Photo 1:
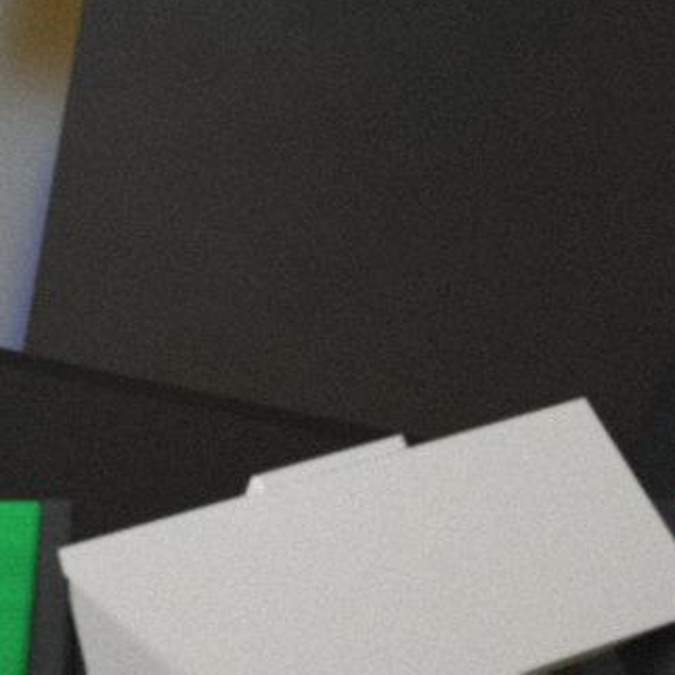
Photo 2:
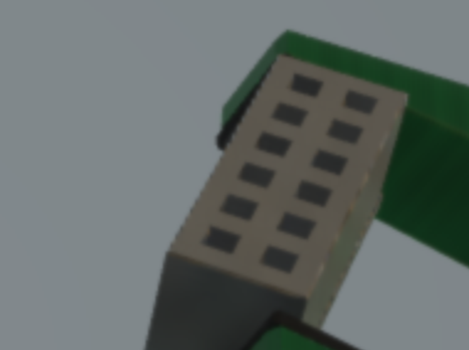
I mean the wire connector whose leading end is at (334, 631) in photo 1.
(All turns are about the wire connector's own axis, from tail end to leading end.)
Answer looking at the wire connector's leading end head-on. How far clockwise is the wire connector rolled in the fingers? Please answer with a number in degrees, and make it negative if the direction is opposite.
16
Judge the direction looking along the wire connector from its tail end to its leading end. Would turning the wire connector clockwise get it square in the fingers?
Yes
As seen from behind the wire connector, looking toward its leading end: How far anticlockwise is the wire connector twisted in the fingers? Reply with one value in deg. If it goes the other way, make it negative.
16
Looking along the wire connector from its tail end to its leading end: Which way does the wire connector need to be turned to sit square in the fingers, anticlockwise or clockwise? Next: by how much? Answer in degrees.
Clockwise, 16°
